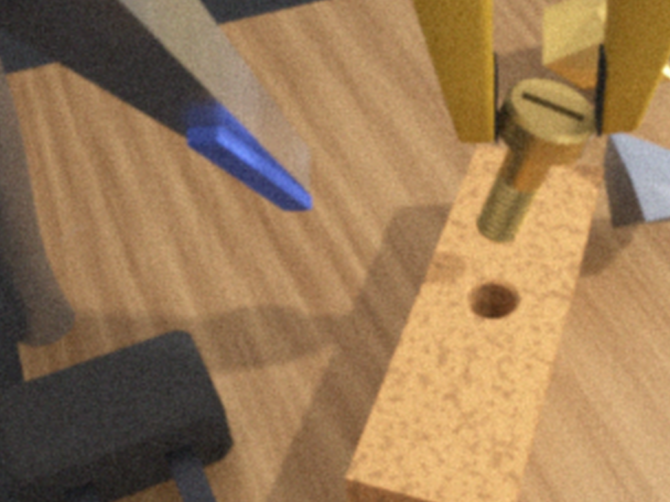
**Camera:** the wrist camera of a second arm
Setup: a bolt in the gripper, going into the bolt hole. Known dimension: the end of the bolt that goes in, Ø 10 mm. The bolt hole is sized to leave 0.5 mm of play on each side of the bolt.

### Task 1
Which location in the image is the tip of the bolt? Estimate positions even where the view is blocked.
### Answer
(496, 229)
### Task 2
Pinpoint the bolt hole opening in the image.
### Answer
(491, 297)
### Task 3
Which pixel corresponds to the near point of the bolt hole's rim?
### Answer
(489, 316)
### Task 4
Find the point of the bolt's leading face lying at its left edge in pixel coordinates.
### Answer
(475, 223)
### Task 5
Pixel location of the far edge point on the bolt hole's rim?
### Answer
(494, 280)
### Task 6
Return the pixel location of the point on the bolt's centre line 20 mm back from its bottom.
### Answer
(528, 159)
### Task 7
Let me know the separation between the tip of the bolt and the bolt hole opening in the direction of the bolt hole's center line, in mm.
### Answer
11.0
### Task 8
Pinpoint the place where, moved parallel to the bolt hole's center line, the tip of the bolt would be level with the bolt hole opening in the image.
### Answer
(491, 264)
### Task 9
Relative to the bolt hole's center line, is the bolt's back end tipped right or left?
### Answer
right
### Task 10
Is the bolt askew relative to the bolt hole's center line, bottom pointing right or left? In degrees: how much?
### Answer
14° left
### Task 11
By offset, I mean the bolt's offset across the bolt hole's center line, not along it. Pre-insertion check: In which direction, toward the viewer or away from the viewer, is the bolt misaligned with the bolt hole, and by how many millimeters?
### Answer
Away from the viewer, 10.5 mm
